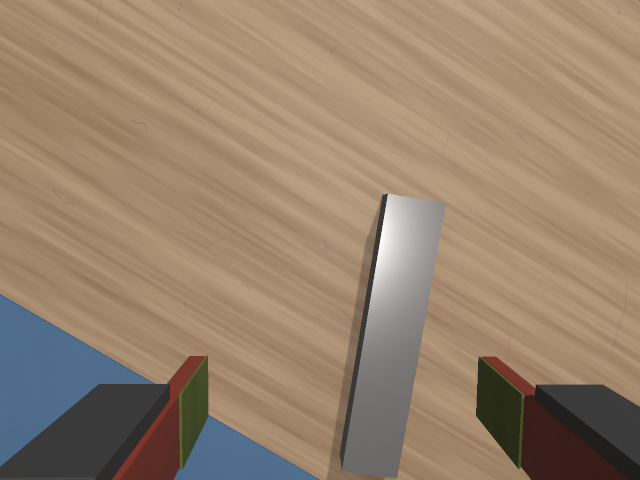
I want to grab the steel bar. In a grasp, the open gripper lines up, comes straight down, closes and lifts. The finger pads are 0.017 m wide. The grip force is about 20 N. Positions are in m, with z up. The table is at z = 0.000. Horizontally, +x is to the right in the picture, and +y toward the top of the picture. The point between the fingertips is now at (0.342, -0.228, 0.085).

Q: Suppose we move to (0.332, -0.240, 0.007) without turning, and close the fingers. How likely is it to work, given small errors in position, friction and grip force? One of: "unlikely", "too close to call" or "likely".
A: unlikely
